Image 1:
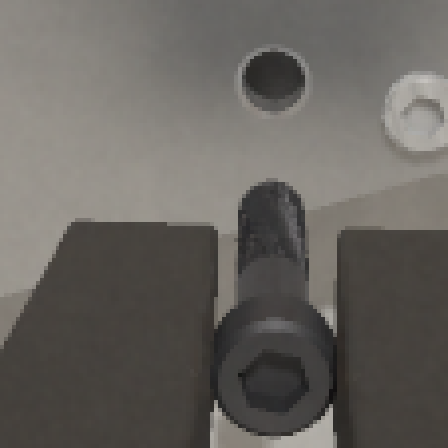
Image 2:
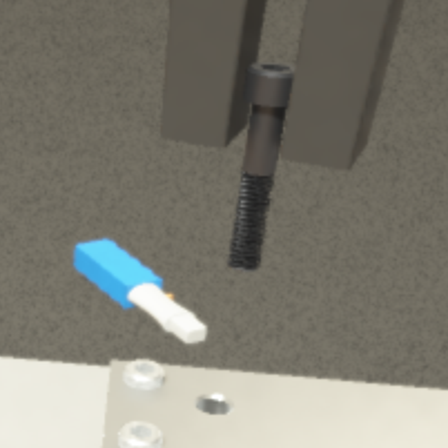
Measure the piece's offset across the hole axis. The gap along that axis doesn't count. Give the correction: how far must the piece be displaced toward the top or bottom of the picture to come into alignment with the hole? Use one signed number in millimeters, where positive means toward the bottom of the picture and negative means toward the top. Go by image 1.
-5 mm
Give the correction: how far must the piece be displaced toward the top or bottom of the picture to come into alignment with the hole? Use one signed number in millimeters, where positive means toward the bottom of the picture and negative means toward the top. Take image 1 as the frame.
-5 mm
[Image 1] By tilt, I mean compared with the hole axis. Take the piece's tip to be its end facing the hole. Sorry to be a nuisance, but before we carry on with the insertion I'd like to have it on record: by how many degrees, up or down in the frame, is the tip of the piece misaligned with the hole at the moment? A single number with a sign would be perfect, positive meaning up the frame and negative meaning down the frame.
+5°
